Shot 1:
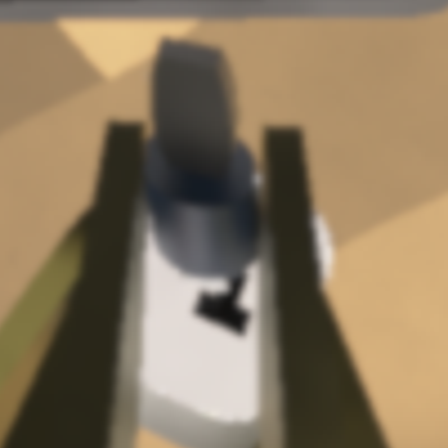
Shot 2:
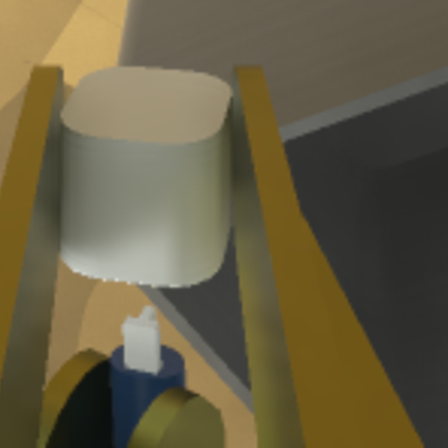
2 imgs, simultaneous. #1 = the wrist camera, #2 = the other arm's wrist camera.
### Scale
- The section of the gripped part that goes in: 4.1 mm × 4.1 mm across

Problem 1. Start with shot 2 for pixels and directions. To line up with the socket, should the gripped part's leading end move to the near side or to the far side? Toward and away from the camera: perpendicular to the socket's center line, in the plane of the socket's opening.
Far side
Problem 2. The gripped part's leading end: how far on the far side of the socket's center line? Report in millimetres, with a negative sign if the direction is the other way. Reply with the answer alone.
-0.7
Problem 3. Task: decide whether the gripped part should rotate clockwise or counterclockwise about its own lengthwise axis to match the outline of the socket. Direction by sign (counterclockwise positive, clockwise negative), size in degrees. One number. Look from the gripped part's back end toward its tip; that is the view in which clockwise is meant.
-9
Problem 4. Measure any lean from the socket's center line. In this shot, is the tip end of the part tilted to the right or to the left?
It's tilted to the left.
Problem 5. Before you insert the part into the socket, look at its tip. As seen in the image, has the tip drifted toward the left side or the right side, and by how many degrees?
The left side, 3 degrees
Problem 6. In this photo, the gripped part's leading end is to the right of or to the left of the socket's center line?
Right
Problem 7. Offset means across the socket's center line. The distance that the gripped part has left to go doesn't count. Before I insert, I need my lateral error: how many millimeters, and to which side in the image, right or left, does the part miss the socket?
1.8 mm, right
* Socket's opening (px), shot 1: (227, 297)
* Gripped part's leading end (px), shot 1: (207, 260)
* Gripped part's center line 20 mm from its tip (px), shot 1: (199, 168)
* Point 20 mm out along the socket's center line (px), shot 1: (231, 222)
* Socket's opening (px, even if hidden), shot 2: (130, 237)
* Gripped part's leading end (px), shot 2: (144, 315)
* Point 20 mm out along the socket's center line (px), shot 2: (129, 405)
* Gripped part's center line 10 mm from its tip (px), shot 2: (149, 399)
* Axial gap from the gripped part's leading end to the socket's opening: 8.9 mm
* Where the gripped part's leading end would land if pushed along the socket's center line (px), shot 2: (145, 240)
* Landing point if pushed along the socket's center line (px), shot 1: (207, 292)
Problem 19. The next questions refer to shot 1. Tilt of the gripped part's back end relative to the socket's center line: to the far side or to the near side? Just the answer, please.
Far side
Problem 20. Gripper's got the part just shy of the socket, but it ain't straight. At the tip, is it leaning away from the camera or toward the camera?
Toward
